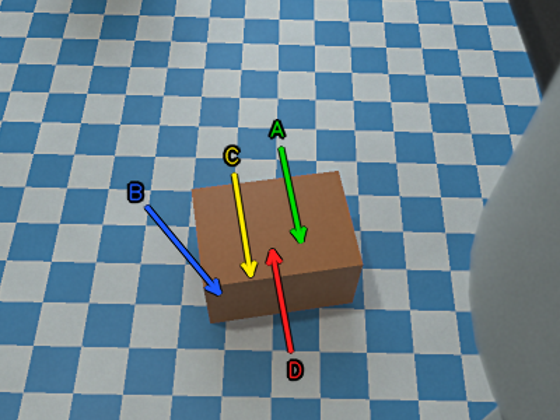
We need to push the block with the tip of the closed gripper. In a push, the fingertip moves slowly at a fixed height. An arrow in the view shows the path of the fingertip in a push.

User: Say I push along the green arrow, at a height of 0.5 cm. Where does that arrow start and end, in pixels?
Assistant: From [281, 148] to [300, 240]

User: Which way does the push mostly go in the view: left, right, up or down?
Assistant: down

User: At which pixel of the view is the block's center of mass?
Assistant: [274, 247]

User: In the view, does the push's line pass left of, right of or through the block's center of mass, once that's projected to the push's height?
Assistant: Right of it

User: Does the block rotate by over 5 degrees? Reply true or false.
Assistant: true
